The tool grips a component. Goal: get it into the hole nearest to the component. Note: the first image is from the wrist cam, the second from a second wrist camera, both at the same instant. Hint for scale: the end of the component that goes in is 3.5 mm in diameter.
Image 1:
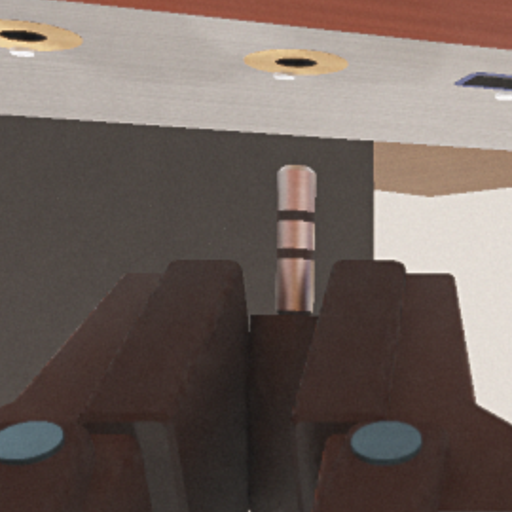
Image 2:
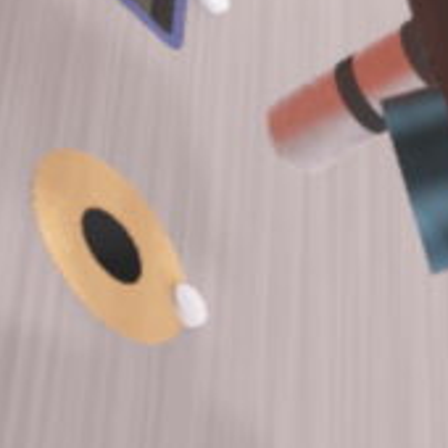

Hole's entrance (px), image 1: (296, 62)
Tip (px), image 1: (296, 167)
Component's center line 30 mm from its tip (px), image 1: (291, 485)
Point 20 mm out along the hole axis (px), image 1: (299, 278)
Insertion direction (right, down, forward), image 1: [0.00, -1.00, -0.08]
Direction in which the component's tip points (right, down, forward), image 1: [0.02, -1.00, -0.05]
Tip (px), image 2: (284, 143)
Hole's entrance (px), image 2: (111, 246)
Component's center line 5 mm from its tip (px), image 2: (375, 88)
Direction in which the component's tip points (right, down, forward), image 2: [-0.84, 0.45, 0.31]
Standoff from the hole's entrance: 9.7 mm
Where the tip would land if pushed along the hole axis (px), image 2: (111, 247)
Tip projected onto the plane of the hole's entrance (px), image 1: (295, 62)
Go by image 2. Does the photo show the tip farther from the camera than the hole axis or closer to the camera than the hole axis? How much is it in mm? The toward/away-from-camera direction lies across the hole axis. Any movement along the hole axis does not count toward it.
0.0 mm
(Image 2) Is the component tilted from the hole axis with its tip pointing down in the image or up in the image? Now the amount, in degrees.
0°
